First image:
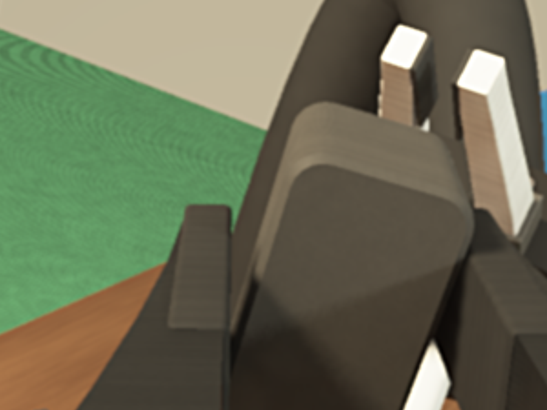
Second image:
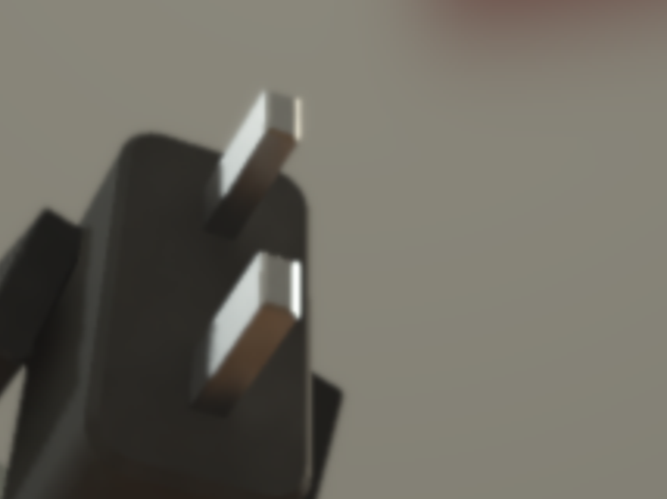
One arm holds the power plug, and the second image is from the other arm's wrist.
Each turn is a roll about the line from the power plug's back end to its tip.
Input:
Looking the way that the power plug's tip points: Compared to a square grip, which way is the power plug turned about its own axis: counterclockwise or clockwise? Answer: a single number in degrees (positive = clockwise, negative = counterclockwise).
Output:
14.8
